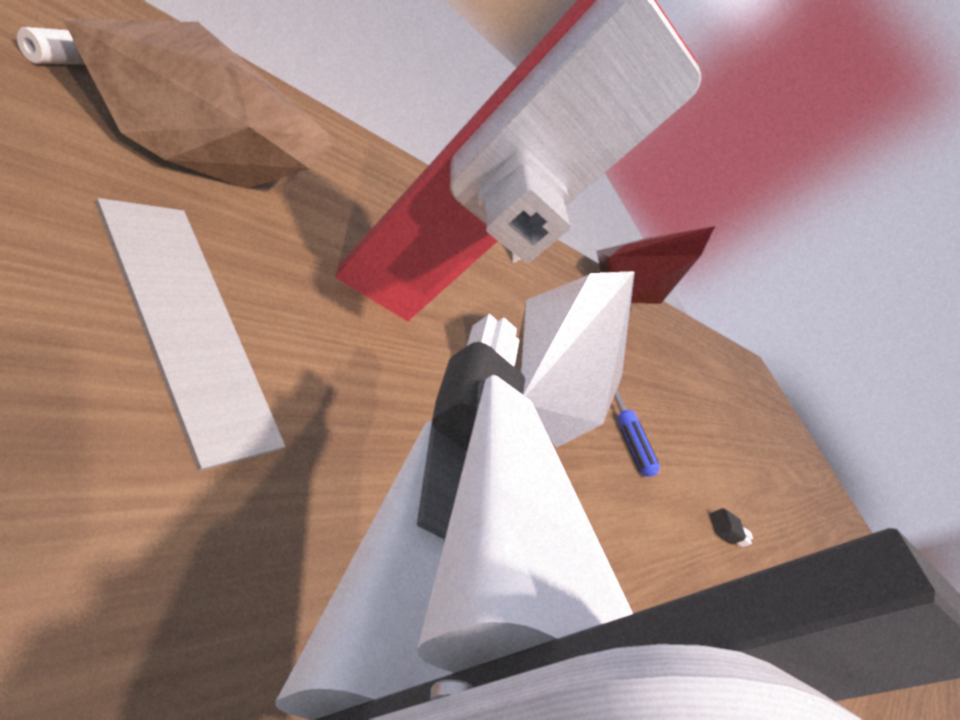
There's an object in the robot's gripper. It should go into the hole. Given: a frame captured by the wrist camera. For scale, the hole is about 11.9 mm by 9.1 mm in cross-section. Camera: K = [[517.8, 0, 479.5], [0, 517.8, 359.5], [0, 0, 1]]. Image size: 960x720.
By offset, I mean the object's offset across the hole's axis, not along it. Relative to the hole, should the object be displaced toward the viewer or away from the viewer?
Toward the viewer
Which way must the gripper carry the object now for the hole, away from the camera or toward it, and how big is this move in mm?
Toward the camera, 7.8 mm.
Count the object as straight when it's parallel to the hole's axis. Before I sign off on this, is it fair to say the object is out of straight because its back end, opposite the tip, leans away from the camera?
No
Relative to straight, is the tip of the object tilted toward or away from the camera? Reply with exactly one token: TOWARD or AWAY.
AWAY
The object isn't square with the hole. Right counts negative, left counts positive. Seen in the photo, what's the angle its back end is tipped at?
11°
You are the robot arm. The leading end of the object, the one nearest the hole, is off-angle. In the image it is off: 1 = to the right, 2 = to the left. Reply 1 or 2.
1
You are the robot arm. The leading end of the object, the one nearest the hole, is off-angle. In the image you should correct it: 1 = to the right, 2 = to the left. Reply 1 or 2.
2
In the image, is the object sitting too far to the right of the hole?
No
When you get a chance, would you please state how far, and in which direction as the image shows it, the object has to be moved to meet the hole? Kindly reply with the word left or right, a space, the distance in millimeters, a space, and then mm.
right 13.1 mm
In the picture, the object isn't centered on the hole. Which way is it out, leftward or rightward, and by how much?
Leftward, 13.1 mm
